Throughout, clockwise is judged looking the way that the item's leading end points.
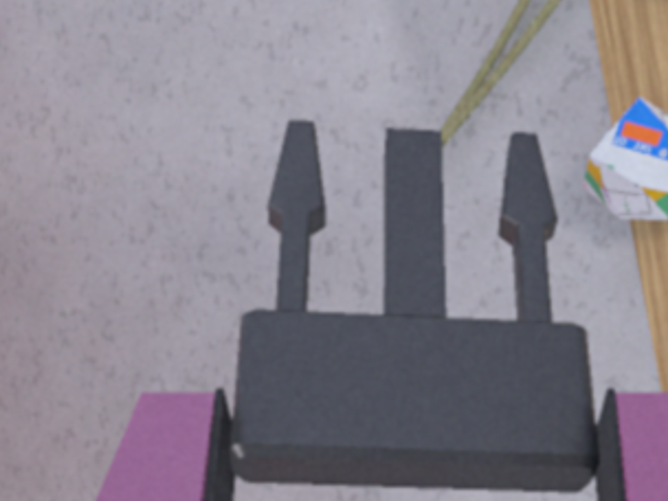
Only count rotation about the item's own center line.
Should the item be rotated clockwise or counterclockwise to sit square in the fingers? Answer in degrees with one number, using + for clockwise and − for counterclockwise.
-5

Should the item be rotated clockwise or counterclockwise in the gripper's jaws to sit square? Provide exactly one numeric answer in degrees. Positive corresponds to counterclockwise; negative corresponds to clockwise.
5
